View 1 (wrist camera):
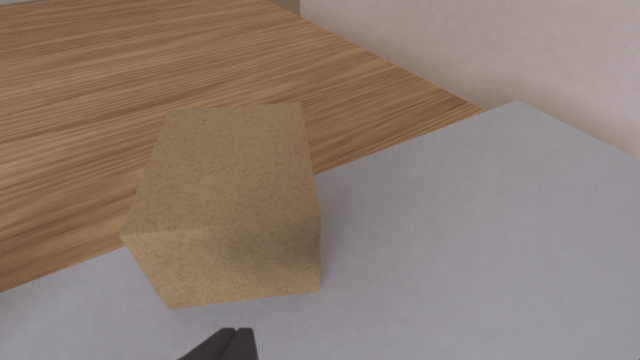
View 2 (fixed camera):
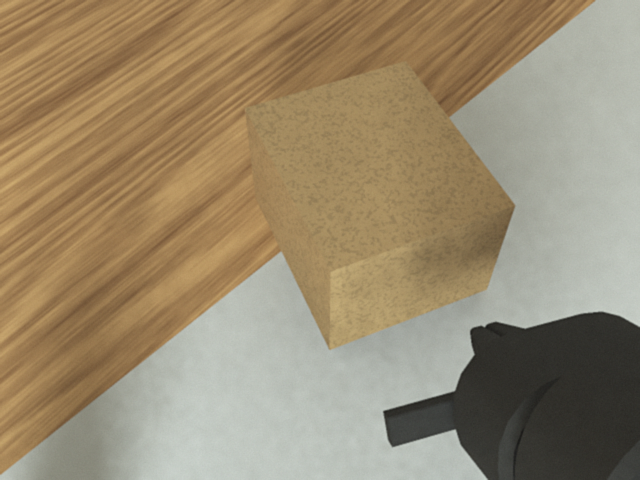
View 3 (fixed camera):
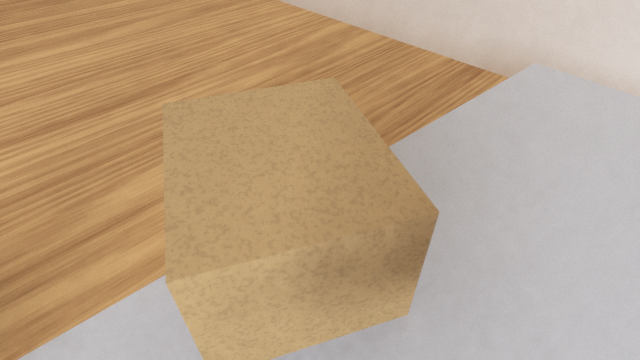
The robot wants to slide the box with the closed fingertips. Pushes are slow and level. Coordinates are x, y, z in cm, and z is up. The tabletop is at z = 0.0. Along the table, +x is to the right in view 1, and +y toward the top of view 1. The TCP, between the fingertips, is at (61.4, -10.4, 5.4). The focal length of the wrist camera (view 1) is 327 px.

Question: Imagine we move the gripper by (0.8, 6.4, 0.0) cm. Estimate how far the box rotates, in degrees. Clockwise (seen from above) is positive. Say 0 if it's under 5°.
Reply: -9

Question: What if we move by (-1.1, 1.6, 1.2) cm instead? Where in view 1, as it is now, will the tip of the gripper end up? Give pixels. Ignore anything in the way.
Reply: (212, 286)

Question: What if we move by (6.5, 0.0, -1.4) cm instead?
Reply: (395, 352)

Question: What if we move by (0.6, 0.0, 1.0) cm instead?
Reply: (250, 328)
